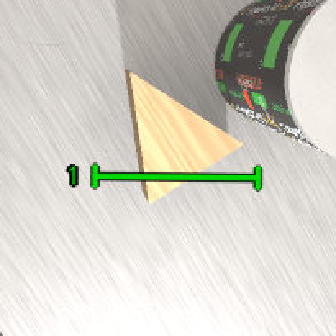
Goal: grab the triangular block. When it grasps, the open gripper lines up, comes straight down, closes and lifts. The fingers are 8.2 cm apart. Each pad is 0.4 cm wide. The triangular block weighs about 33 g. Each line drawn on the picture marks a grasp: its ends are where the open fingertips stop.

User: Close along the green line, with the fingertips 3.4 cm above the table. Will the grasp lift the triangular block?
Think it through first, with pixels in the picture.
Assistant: Open fingertips: [95, 176] and [257, 178]
Way in: clear.
Between the pads: nothing. They close 0.3 cm short of it.
Answer: No.
